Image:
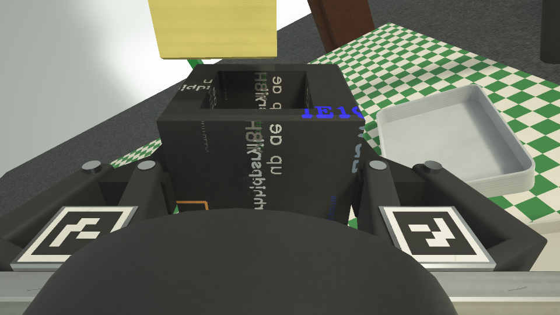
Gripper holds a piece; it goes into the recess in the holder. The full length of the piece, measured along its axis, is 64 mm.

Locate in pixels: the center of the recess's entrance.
x=259, y=87
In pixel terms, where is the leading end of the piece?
x=225, y=45
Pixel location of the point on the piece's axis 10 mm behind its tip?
x=221, y=6
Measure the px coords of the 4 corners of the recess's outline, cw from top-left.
x=217, y=70, x=305, y=70, x=313, y=108, x=198, y=108
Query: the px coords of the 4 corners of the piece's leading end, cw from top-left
x=187, y=34, x=272, y=33, x=274, y=58, x=164, y=59
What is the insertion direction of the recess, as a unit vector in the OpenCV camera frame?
[0.00, 0.83, 0.56]
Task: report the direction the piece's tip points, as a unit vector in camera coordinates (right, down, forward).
[0.00, 0.83, 0.56]
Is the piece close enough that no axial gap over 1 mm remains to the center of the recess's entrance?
No
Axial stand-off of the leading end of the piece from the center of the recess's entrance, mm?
11.7 mm
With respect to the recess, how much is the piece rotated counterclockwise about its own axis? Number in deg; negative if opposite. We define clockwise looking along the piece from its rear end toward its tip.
2.2
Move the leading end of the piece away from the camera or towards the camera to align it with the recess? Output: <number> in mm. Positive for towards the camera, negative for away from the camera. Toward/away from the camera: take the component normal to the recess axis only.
3.8
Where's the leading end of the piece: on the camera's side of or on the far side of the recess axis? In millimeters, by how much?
3.8 mm to the far side
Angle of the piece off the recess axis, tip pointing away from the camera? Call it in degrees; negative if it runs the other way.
0.0
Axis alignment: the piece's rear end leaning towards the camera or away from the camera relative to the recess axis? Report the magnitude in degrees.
0.0 degrees
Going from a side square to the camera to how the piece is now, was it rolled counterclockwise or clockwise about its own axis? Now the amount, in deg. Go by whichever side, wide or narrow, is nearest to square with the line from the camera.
7.5 degrees clockwise
